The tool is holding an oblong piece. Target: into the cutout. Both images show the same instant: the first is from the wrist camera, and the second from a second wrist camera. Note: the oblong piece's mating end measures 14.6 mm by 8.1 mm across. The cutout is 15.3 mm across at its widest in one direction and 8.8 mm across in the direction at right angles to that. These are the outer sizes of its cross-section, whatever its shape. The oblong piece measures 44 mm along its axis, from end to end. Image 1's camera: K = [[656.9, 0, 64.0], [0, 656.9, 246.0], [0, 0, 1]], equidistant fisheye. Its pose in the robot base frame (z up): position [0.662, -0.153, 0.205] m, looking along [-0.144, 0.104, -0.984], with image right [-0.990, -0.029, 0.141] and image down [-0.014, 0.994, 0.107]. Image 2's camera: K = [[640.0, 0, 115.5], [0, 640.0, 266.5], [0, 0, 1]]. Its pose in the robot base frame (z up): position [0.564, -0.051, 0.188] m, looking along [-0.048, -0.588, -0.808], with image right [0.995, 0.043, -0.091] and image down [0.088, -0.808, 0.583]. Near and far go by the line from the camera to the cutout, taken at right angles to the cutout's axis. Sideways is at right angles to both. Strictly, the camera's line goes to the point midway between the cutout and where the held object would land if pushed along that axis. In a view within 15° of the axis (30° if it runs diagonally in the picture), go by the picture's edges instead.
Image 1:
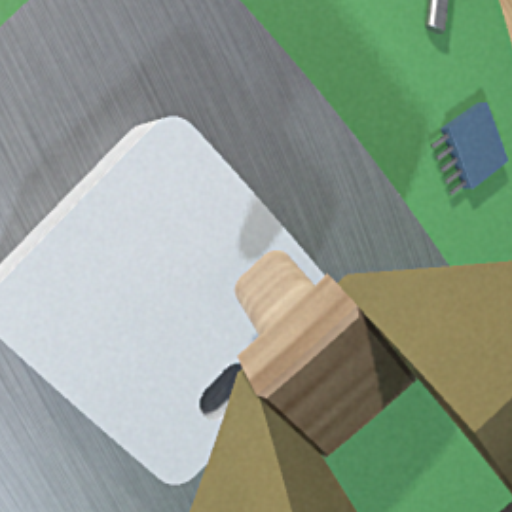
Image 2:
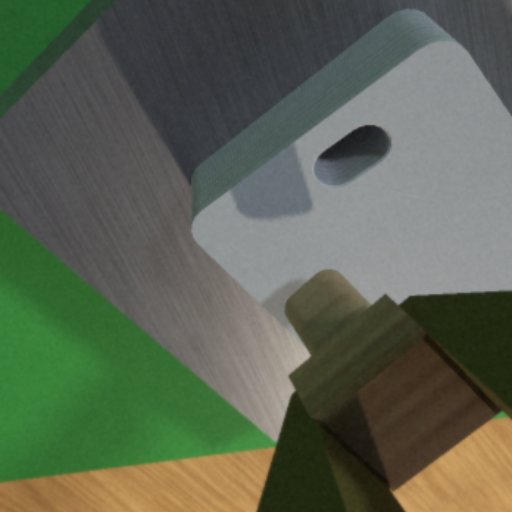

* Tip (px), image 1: (263, 278)
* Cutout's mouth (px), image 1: (227, 391)
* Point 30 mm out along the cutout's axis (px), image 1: (284, 438)
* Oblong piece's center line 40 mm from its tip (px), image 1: (334, 377)
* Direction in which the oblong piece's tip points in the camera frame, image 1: [-0.03, -0.36, 0.93]
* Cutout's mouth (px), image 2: (351, 157)
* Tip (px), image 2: (315, 297)
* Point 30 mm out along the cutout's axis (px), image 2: (389, 240)
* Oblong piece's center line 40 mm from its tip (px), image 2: (397, 402)
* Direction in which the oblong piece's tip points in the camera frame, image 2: [-0.03, -0.36, 0.93]
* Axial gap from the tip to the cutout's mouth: 9.4 mm
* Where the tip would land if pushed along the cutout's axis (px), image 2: (308, 271)
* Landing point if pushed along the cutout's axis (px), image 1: (245, 271)
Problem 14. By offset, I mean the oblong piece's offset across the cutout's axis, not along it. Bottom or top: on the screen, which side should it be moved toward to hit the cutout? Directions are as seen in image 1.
bottom
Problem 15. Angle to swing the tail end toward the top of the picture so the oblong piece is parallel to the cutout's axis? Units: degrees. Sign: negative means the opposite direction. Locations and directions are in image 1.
16
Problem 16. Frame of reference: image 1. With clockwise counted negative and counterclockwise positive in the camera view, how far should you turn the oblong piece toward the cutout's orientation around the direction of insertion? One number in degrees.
-2°
